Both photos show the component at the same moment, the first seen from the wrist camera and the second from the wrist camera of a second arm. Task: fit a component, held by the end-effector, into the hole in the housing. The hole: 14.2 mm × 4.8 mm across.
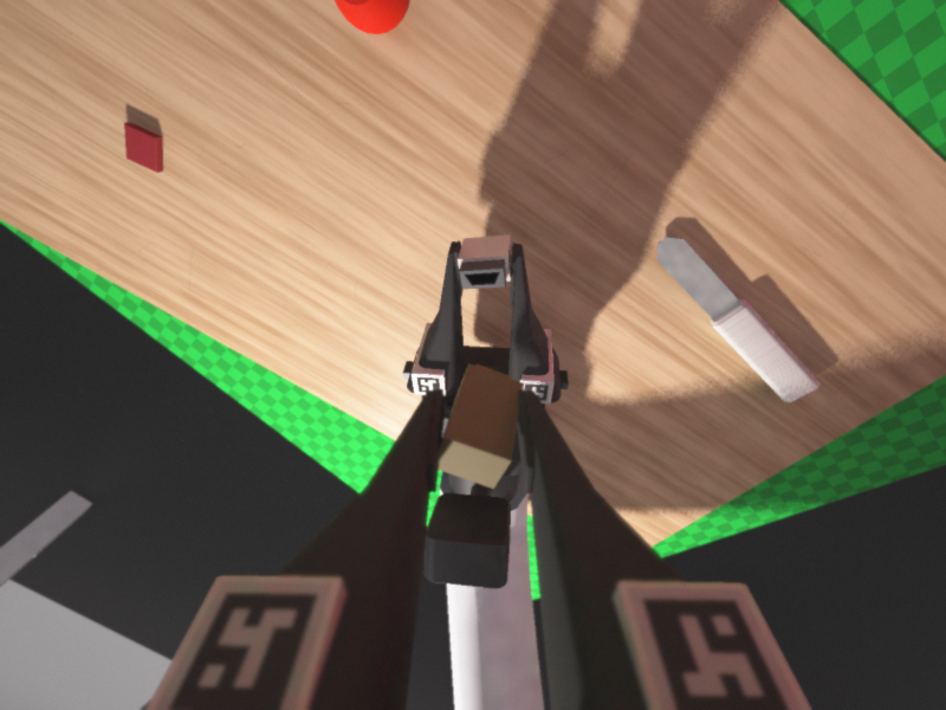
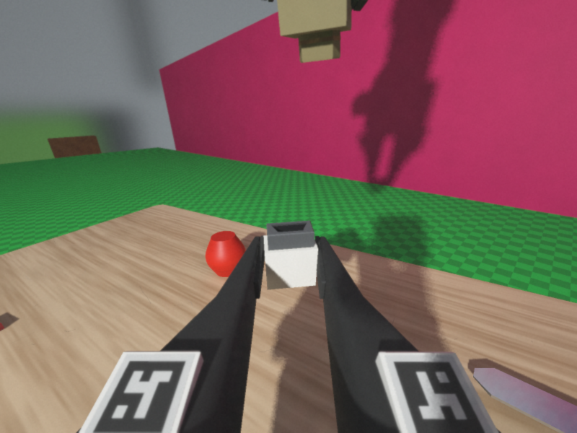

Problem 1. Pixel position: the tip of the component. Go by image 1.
(492, 374)
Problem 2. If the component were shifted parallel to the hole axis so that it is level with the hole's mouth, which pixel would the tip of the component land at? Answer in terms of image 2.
(310, 227)
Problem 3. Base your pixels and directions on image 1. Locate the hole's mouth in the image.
(482, 279)
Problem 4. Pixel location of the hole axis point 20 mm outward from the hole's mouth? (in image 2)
(289, 183)
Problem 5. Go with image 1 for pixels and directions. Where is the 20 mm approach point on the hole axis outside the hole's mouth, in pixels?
(477, 304)
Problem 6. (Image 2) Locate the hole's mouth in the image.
(289, 227)
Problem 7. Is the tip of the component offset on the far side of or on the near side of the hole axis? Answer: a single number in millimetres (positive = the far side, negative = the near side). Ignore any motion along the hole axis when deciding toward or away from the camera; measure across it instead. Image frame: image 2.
0.6
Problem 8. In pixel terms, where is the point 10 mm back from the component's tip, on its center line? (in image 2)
(317, 18)
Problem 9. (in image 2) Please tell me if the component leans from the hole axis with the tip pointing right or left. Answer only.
Right
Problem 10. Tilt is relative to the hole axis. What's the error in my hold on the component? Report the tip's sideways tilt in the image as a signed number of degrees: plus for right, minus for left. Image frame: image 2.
6°
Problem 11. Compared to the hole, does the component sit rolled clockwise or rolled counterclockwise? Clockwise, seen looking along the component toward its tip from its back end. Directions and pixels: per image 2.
Clockwise
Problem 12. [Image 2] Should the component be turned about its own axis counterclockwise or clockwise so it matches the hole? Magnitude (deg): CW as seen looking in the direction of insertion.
24° counterclockwise
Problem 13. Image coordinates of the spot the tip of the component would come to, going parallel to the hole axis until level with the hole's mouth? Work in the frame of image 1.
(502, 279)
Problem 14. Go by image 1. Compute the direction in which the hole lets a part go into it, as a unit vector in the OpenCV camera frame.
[0.10, -0.65, 0.75]
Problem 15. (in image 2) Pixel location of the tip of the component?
(318, 60)
